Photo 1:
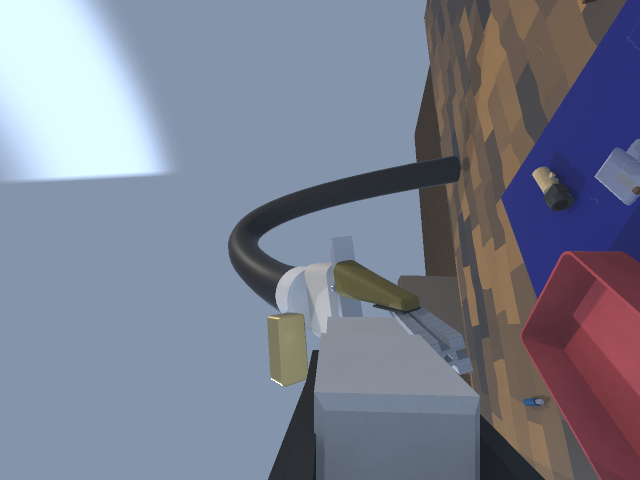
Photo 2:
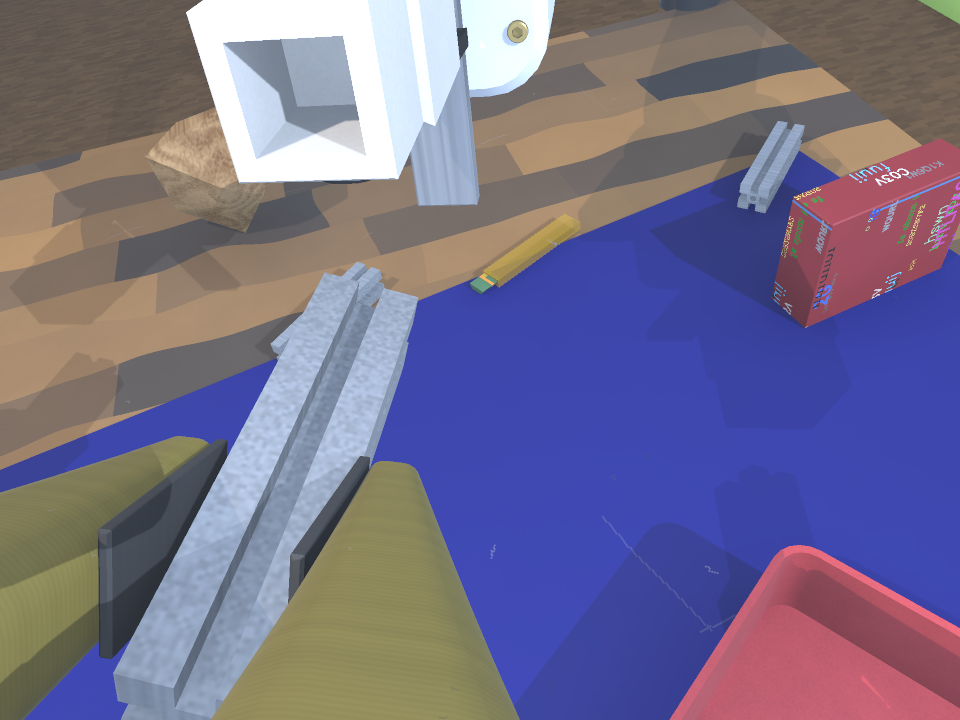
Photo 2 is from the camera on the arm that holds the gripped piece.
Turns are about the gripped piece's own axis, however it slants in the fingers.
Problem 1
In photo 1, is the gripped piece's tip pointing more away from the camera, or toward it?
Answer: Toward
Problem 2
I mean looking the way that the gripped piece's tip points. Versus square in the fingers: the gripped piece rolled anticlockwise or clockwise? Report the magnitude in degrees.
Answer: Clockwise, 10°
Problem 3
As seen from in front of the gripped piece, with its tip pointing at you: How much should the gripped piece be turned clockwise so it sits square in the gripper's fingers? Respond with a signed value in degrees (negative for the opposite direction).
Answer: 10
